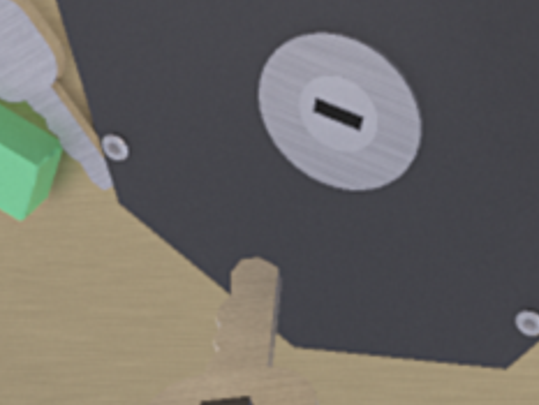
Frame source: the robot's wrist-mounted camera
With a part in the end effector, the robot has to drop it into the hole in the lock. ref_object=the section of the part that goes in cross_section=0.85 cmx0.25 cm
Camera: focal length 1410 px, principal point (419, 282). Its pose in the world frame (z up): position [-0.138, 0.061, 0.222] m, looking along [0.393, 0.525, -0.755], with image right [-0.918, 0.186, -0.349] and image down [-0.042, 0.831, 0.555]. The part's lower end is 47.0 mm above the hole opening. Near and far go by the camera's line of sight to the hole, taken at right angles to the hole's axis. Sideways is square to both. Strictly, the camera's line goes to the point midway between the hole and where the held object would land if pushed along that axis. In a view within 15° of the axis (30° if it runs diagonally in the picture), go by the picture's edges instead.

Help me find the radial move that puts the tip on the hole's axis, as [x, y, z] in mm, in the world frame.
[6.9, 0.2, 0.0]
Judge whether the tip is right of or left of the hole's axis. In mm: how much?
right, 4.6 mm
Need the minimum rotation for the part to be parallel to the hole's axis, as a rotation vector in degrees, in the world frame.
[5, 21, 0]
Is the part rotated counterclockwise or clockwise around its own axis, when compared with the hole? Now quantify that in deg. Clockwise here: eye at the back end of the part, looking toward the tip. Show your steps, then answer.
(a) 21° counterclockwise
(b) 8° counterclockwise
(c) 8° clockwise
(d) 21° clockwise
Across its tip, its midline runs from (243, 267) to (260, 264)
Matched to the hole, that would run from (243, 264) to (260, 267)
So it's rolled about 21° counterclockwise
So: a
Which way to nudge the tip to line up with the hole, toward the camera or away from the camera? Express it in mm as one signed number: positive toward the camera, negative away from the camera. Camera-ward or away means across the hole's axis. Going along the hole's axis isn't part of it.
-5.2
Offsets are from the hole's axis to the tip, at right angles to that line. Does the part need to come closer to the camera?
No.
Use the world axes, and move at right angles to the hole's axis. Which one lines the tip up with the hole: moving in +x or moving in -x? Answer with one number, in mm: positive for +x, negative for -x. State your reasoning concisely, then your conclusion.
Move right ≈ -4.6 mm, along [-0.69, 0.73, 0.00]
Move away from the camera ≈ 5.2 mm, along [0.73, 0.69, 0.00]
x: -4.6 × -0.69 + 5.2 × 0.73 = 7.0 mm
So: 7.0
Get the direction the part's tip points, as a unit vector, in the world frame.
[0.36, -0.08, -0.93]
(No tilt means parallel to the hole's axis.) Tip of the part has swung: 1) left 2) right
1
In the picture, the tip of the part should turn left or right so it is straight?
right
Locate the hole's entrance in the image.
(338, 114)
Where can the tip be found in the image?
(251, 266)
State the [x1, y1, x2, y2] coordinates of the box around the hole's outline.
[312, 96, 364, 131]
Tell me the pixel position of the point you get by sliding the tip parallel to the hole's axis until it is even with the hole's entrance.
(374, 112)
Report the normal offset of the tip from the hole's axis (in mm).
6.9 mm
